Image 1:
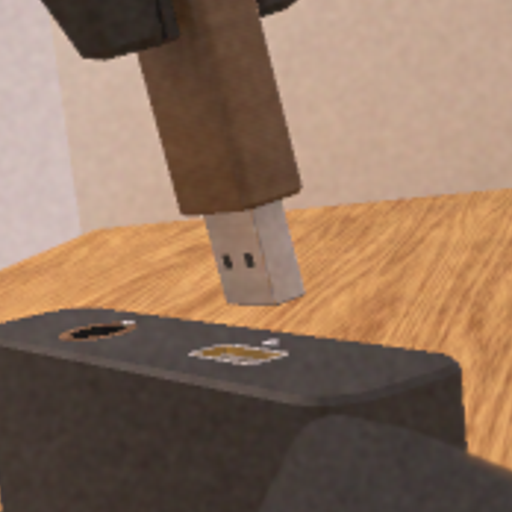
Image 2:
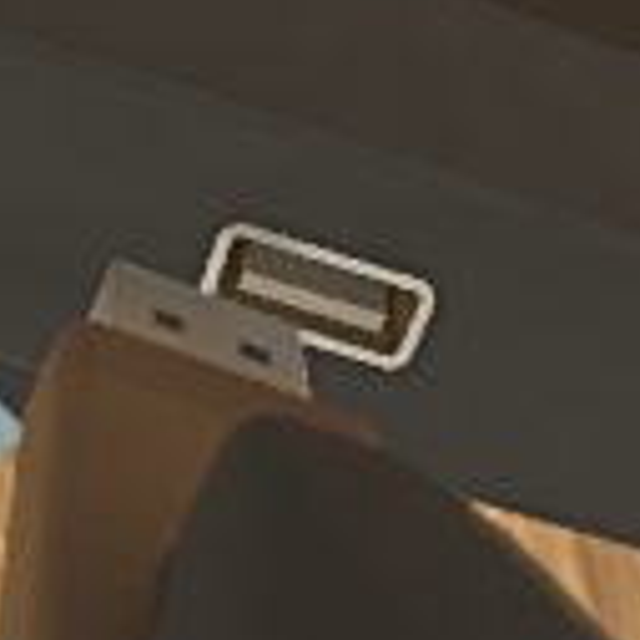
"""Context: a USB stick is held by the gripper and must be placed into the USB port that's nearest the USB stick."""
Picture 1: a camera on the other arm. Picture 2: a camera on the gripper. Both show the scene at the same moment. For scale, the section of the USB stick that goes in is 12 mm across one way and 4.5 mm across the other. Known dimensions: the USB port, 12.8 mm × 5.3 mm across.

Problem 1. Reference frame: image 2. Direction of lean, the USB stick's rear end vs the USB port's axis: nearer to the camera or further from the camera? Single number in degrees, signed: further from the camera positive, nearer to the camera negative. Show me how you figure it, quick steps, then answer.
Tip at [194, 322]
10 mm back along its center line: [197, 409]
If it were straight, that would be at [176, 420]
The difference has a component of 13.2 px nearer to the camera
At about 14.98 px/mm, that's 13.2 / 14.98 = 0.9 mm
Its rear end leans asin(0.9 / 10) = 5° that way, so its tip points further from the camera
Answer: -5
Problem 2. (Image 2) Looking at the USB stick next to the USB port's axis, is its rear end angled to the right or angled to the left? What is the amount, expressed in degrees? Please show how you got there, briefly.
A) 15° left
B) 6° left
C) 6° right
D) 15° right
Tip at [194, 322]
10 mm back along its center line: [197, 409]
If it were straight, that would be at [176, 420]
The difference has a component of 20.0 px to the right
At about 18.35 px/mm, that's 20.0 / 18.35 = 1.1 mm
Its rear end leans asin(1.1 / 10) = 6° that way, so its tip points to the left
Answer: C
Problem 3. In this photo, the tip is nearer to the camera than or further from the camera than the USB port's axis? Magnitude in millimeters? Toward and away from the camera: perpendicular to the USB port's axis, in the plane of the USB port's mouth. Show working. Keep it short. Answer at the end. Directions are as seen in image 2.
Image 2: tip at [194, 322], USB port at [316, 297]
Image 1: tip at [265, 300], USB port at [237, 354]
Let g be the gap along the axis, d the offset away from image 2's camera, and s the offset to the right in image 2
s ≈ -7.3 mm
In image 2 it looks 2.0 mm out along the axis: 0.52 g + 0.85 d + 0.05 s = 2.0
In image 1 it looks 6.1 mm out along the axis: 0.98 g + 0.15 d + 0.14 s = 6.1
Solving: g = 7.5 mm, d = -1.8 mm
Answer: 1.8 mm nearer
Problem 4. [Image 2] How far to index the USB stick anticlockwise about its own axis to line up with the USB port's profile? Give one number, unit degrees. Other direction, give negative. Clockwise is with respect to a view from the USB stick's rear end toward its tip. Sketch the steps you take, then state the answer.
Across its tip, its midline runs from [100, 287] to [285, 356]
Matched to the USB port, that would run from [97, 296] to [289, 348]
So it's rolled about 6° clockwise
Answer: 6
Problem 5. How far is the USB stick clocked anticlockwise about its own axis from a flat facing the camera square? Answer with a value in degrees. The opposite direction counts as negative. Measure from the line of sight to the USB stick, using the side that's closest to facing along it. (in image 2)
-25
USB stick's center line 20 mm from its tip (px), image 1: [223, 139]
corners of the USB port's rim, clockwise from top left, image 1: [192, 353], [224, 345], [284, 354], [251, 363]
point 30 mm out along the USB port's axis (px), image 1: [208, 116]
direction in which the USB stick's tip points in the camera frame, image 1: [0.27, 0.94, 0.22]
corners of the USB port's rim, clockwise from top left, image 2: [234, 232], [424, 293], [395, 359], [209, 300]
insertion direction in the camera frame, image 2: [0.12, -0.47, 0.88]
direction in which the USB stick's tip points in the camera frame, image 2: [0.00, -0.40, 0.92]
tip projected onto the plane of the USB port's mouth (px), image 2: [205, 259]
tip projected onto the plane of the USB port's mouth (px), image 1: [272, 360]
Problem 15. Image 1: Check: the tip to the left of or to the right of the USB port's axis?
right
